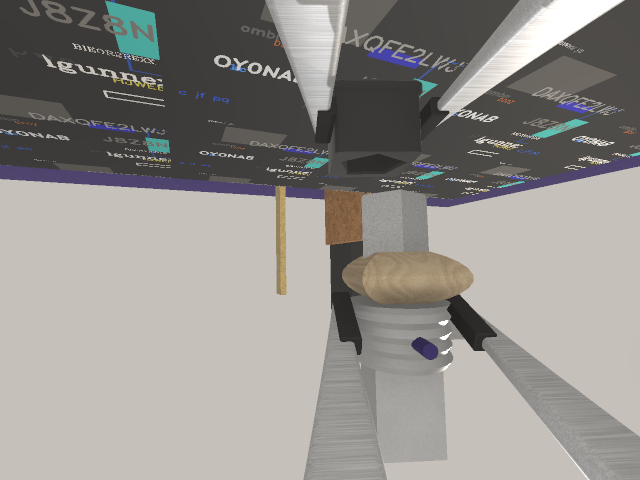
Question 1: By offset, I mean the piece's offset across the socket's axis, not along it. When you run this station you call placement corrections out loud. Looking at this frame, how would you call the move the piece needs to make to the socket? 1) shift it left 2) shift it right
1
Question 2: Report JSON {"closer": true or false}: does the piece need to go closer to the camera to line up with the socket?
{"closer": false}
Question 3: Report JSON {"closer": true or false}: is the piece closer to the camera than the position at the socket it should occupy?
{"closer": true}
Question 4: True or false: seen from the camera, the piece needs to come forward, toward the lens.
False
